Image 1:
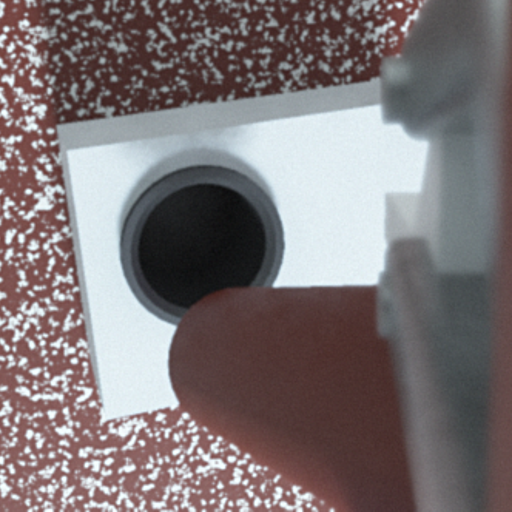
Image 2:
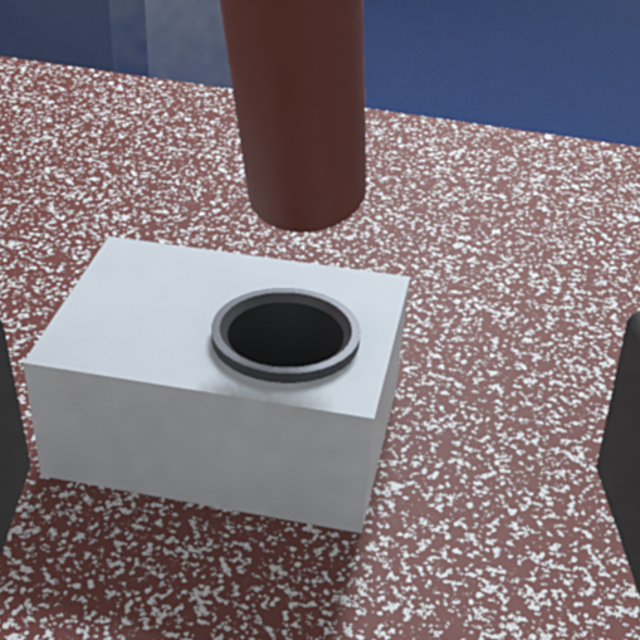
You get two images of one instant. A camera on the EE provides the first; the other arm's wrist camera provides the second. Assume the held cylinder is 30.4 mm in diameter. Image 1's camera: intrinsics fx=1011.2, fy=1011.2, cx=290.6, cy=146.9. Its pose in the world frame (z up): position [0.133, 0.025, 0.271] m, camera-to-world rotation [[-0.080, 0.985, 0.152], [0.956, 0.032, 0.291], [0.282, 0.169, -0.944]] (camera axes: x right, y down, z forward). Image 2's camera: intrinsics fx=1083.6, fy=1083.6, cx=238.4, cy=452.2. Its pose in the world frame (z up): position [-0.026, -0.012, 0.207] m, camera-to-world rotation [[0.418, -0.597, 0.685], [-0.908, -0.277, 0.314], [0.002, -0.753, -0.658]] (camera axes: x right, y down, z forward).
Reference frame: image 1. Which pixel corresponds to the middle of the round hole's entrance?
(205, 249)
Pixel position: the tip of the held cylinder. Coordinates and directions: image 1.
(239, 360)
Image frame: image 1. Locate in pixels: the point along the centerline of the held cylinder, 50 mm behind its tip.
(311, 380)
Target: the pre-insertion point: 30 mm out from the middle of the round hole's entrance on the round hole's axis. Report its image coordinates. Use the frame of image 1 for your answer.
(233, 287)
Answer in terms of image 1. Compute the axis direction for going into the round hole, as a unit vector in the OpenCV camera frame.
[-0.28, -0.17, 0.94]
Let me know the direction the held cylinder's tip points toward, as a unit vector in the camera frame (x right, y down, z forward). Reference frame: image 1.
[-0.28, 0.14, 0.95]
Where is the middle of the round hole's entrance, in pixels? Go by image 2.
(285, 328)
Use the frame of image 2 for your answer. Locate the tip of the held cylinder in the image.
(306, 188)
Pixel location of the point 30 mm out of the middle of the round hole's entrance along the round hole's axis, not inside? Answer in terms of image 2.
(289, 227)
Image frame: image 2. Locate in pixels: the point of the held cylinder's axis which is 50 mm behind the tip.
(292, 18)
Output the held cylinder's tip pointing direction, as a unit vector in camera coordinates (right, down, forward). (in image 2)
[0.11, 0.53, 0.84]
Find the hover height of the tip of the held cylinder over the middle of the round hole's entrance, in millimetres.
33.1 mm
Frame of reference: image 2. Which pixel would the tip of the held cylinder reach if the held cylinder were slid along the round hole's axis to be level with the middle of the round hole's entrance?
(301, 298)
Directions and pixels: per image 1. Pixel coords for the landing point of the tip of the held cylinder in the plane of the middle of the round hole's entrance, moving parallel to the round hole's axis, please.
(207, 309)
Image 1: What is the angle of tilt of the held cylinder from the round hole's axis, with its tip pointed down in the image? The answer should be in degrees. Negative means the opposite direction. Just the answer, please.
+18
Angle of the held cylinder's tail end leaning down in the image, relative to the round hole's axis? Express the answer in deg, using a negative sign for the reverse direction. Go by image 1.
-18
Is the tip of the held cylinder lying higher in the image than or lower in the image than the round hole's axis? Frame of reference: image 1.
Lower
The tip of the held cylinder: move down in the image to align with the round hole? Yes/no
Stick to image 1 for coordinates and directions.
No
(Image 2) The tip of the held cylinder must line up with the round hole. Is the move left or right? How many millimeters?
Left, 3.9 mm
